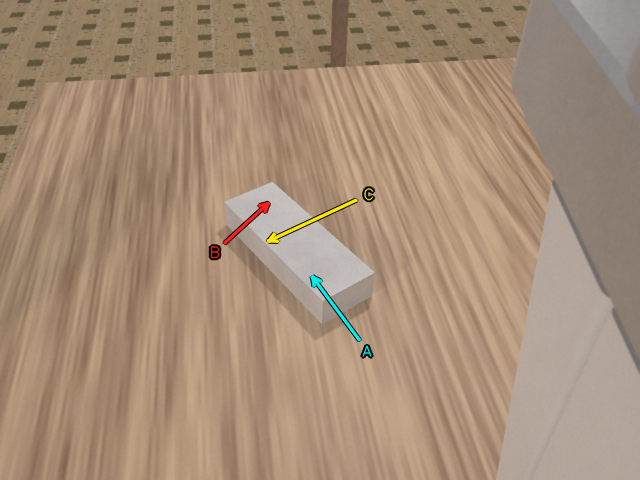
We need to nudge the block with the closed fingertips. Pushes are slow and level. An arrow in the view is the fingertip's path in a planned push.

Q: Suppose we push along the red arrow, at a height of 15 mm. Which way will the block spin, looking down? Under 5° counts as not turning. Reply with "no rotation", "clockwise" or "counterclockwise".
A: clockwise
